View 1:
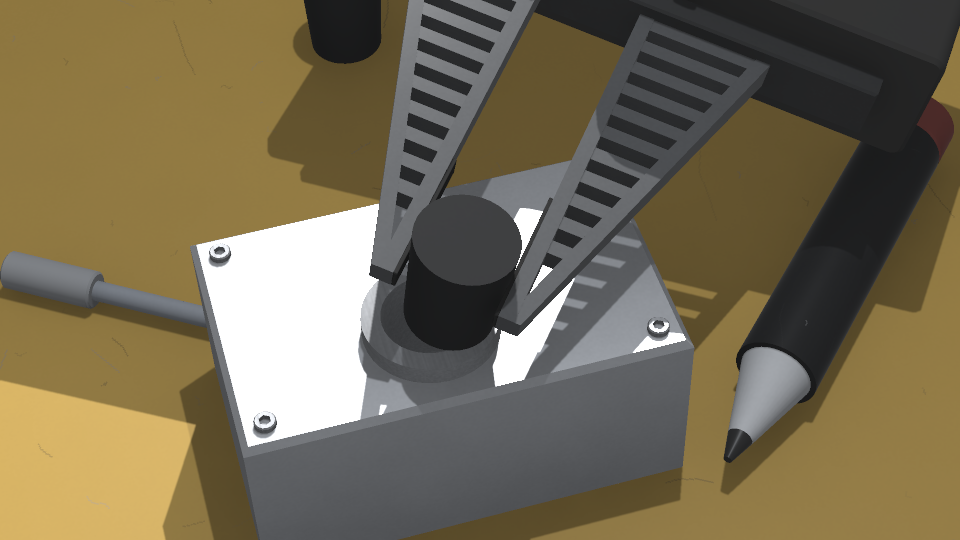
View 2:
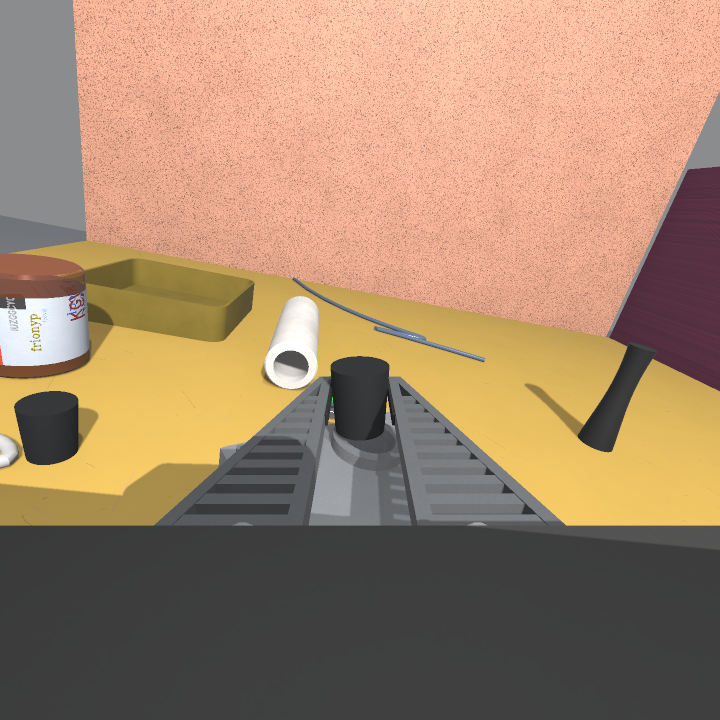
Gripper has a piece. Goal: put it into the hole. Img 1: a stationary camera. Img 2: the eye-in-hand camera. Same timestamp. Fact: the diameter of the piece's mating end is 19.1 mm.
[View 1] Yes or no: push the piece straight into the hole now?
No. Swing the piece's top 9.5° to the left and 7.0° away from the viewer, pivoting on its lower end. Shift the piece 3.7 mm to the left and 2.1 mm away from the viewer. Then slide it straight in.
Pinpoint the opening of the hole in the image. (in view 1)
(430, 313)
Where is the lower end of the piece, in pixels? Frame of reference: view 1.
(449, 311)
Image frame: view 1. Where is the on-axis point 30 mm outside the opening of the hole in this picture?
(423, 208)
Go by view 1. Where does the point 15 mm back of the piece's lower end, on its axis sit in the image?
(460, 267)
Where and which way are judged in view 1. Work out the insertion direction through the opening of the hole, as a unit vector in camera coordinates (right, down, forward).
[0.03, 0.66, 0.76]
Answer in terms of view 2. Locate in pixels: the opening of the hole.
(369, 437)
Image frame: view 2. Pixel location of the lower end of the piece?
(359, 427)
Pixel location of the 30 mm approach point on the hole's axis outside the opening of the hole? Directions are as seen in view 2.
(388, 362)
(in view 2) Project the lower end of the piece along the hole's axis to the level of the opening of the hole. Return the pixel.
(358, 434)
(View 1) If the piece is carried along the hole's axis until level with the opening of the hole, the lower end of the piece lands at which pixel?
(449, 320)
